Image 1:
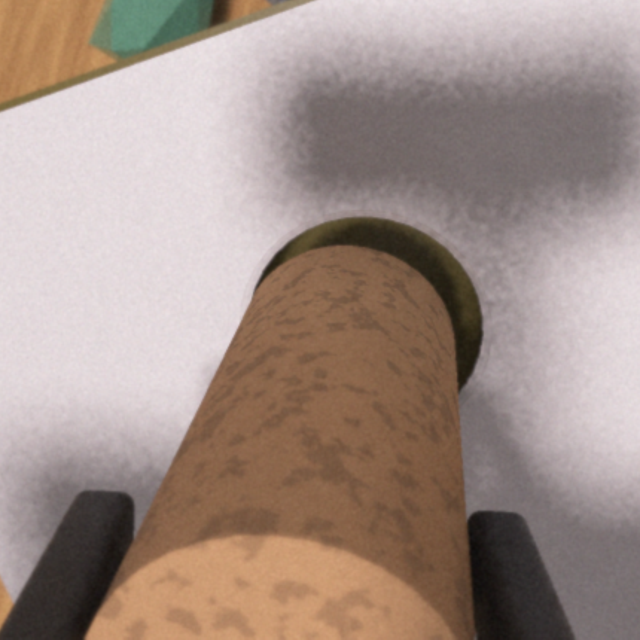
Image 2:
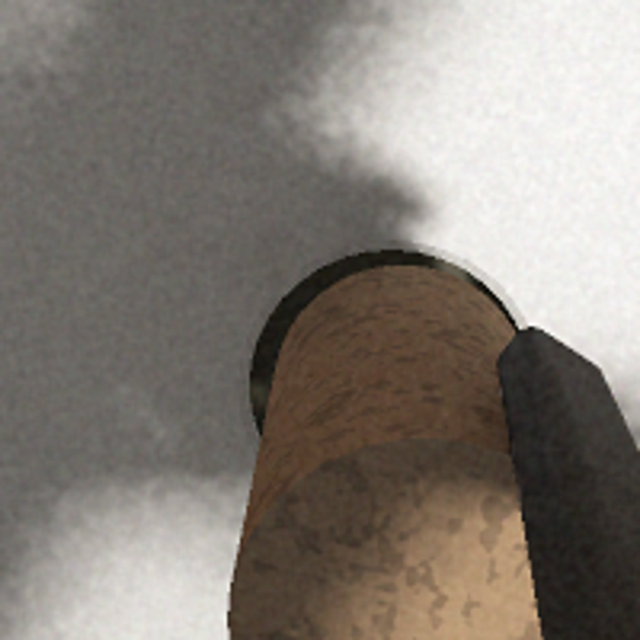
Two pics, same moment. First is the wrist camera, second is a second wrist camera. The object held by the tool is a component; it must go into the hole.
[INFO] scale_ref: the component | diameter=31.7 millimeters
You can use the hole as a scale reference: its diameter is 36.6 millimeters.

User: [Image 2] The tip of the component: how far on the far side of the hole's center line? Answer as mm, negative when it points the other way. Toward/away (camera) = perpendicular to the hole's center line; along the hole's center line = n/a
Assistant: -2
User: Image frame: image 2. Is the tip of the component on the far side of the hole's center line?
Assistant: No
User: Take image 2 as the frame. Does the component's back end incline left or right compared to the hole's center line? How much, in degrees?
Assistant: 0 degrees
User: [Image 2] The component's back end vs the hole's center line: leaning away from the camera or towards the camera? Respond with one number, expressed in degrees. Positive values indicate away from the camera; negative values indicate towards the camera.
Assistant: 0
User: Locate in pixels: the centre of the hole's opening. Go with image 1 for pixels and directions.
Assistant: (364, 331)
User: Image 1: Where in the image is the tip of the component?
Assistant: (346, 347)
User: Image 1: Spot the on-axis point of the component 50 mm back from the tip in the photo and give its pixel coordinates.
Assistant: (304, 563)
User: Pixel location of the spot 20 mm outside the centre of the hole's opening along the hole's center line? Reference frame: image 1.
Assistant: (355, 390)
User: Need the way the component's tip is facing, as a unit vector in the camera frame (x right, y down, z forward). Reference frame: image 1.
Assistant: [0.09, -0.28, 0.96]
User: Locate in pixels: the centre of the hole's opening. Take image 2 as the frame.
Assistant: (390, 391)
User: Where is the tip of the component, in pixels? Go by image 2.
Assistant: (401, 391)
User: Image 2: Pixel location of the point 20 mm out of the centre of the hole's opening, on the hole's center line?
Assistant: (395, 440)
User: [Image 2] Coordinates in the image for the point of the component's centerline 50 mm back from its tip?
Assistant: (415, 541)
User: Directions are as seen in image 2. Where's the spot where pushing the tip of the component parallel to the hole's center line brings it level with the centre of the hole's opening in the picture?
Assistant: (399, 377)
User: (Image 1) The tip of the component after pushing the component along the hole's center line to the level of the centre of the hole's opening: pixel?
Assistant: (350, 330)
